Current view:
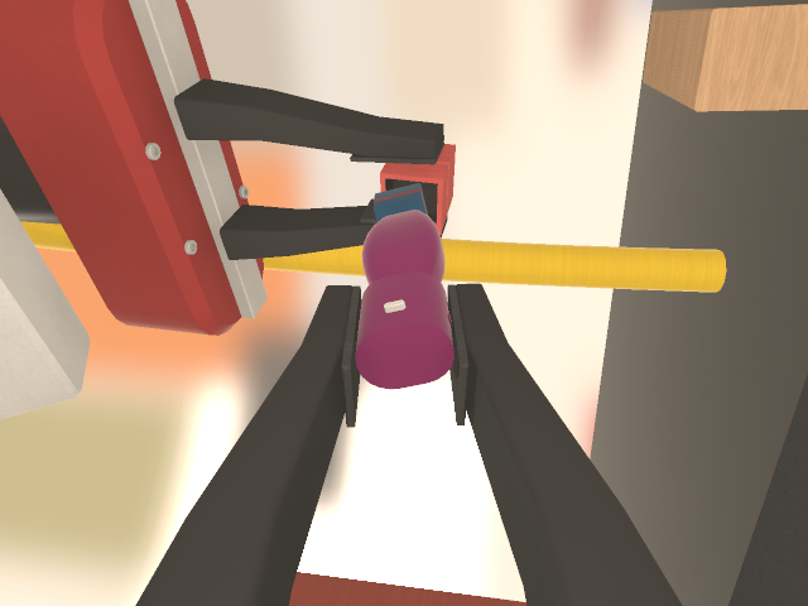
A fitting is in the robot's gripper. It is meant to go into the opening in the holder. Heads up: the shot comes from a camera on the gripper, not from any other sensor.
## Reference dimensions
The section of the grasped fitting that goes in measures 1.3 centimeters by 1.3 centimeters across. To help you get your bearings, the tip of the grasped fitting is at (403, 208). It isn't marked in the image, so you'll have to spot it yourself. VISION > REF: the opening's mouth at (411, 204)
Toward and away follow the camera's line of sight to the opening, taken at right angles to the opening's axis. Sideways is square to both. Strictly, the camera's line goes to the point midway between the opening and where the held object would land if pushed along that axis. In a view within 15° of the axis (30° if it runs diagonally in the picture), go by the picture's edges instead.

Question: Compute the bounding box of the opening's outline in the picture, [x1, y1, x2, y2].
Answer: [385, 179, 436, 229]
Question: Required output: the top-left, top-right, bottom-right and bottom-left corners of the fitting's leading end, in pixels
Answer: (376, 193), (419, 183), (429, 223), (387, 232)
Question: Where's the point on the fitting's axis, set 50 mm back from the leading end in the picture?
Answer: (404, 300)
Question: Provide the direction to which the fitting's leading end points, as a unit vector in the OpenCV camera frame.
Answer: [-0.02, -0.52, 0.85]
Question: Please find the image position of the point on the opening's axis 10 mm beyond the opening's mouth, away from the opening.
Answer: (403, 222)
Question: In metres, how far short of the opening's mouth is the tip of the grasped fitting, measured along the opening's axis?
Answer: 0.0054 m
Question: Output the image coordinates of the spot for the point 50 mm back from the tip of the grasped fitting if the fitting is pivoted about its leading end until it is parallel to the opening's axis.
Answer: (351, 325)
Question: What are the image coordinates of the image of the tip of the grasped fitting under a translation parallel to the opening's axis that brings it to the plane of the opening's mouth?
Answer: (407, 199)
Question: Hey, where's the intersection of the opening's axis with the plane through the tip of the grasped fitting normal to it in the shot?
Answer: (407, 214)
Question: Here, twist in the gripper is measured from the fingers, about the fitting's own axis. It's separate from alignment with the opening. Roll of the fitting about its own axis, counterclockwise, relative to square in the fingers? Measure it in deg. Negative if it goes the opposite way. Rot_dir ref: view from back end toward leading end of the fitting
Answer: 14
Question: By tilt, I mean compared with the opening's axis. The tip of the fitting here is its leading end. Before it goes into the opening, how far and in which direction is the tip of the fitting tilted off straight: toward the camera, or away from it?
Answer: 13° away from the camera
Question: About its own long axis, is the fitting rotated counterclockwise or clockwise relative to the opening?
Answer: counterclockwise
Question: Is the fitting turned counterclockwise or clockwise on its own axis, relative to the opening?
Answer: counterclockwise
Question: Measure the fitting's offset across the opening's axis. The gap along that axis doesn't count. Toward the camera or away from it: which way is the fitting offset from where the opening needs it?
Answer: Toward
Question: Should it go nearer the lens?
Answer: No
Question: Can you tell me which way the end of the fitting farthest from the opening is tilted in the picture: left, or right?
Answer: Right
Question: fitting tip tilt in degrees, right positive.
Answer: -9
